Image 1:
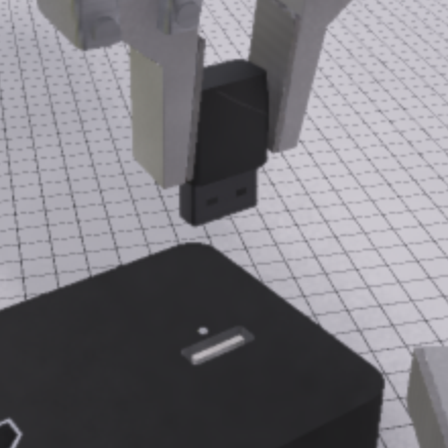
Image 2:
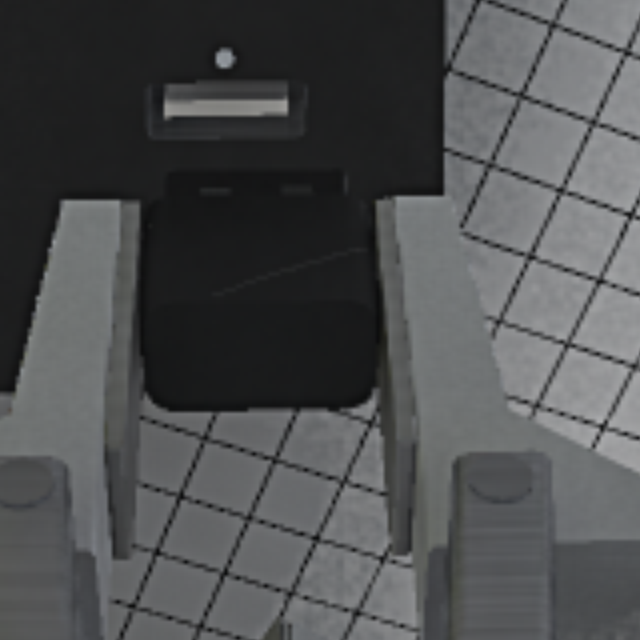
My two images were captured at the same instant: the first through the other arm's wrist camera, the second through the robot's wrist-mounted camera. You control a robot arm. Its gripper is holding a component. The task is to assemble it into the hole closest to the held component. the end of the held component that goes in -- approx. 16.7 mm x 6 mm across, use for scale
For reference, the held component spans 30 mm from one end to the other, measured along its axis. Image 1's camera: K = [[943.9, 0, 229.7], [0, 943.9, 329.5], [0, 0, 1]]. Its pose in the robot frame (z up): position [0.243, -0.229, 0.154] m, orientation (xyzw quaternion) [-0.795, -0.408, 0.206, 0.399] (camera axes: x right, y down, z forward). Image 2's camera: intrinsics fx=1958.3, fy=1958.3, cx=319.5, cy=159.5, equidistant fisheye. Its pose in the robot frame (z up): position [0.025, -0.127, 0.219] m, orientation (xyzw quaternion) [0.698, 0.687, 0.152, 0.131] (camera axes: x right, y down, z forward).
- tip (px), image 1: (218, 211)
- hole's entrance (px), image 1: (218, 344)
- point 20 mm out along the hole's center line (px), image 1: (217, 271)
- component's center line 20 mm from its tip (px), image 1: (218, 123)
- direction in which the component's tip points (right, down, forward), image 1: [0.00, 0.81, 0.59]
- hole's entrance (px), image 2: (226, 110)
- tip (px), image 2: (256, 198)
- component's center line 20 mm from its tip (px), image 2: (258, 297)
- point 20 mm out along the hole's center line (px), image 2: (223, 185)
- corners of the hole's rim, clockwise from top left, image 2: (144, 84), (305, 80), (306, 137), (147, 140)
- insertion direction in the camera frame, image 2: [-0.03, -0.39, 0.92]
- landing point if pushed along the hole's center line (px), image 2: (255, 76)
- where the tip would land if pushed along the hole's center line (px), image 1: (220, 331)
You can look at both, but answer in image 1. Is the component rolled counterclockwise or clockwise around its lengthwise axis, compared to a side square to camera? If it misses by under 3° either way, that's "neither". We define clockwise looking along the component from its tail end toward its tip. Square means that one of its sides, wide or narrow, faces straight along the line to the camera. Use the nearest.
counterclockwise
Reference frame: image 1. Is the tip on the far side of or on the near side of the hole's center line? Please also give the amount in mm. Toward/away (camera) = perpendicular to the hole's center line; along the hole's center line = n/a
5 mm to the far side
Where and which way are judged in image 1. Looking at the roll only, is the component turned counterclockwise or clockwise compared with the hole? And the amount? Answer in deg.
1° clockwise
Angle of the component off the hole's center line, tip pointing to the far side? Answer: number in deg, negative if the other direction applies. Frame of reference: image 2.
0
